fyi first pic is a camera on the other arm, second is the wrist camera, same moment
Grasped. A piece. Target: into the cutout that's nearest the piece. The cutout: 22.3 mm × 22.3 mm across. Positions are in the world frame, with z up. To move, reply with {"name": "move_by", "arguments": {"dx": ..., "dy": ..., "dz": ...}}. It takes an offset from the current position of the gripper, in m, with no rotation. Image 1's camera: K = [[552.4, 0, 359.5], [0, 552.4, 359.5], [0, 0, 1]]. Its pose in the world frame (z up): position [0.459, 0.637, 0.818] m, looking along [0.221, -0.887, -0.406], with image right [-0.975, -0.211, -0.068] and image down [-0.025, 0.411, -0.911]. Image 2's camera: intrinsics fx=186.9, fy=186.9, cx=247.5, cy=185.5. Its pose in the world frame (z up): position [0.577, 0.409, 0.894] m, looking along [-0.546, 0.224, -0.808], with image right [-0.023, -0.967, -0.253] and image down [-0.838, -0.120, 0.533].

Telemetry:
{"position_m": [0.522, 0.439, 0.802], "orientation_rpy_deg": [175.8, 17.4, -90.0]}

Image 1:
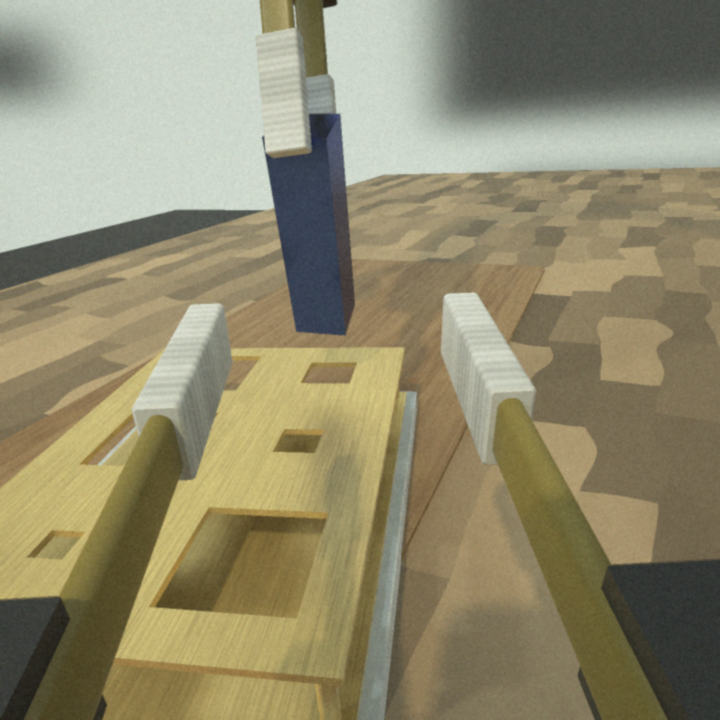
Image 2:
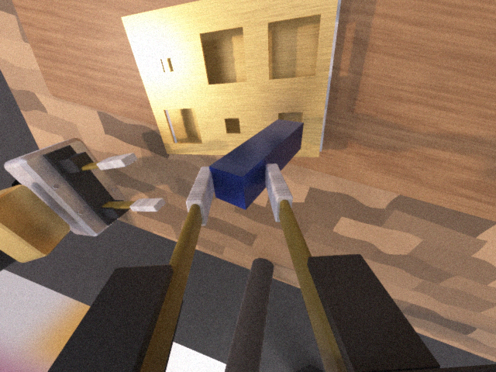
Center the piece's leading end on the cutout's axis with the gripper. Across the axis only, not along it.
{"name": "move_by", "arguments": {"dx": 0.000, "dy": 0.001, "dz": 0.000}}
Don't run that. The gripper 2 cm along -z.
{"name": "move_by", "arguments": {"dx": 0.000, "dy": 0.000, "dz": -0.020}}
